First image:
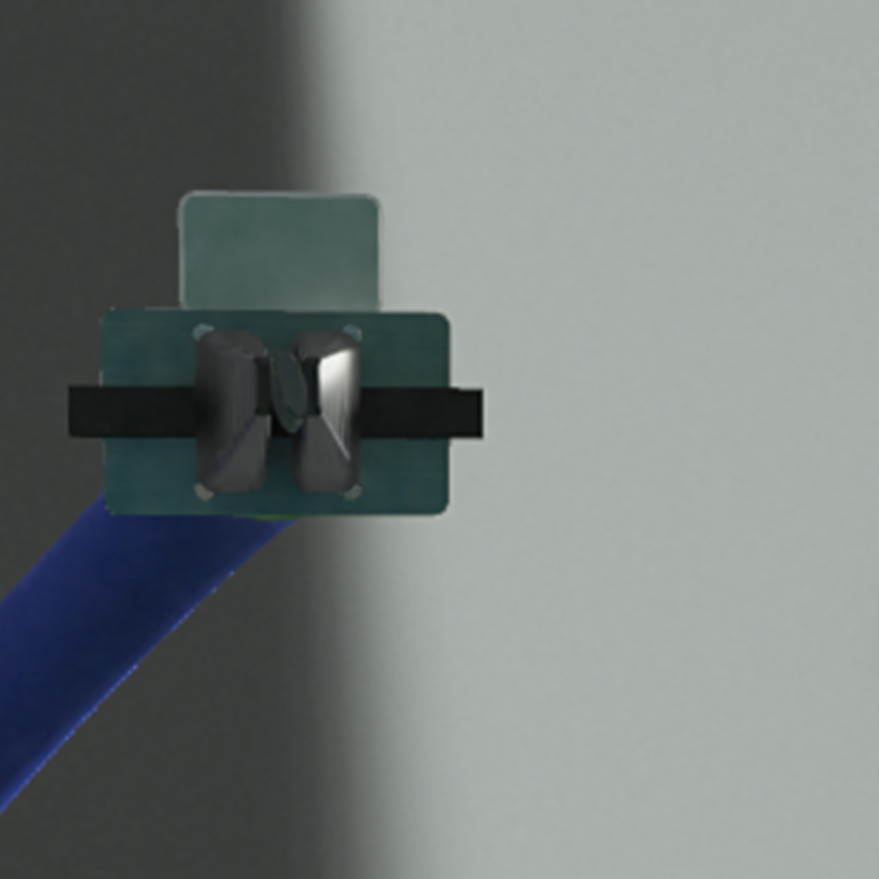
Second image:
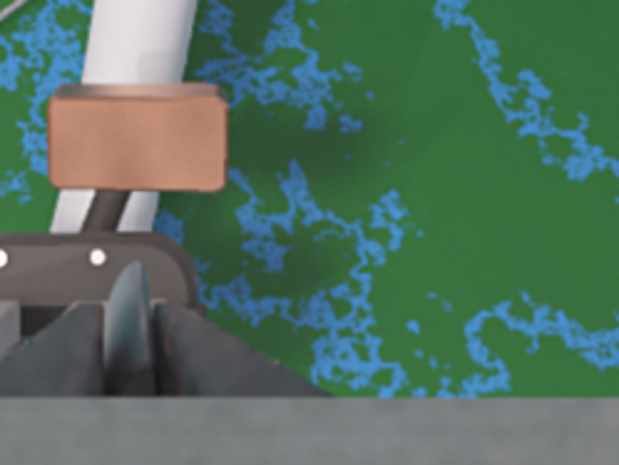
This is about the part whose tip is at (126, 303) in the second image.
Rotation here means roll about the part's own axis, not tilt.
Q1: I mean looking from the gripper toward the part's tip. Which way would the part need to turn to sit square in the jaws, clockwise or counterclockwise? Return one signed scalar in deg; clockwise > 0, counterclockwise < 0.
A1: -16
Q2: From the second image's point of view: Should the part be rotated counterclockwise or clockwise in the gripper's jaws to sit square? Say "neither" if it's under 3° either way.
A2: counterclockwise
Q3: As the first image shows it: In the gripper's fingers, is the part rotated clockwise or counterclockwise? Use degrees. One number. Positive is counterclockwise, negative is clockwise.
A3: 16
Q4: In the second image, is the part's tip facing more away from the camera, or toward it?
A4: away
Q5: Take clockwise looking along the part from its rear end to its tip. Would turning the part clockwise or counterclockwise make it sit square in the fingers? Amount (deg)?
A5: counterclockwise, 16°
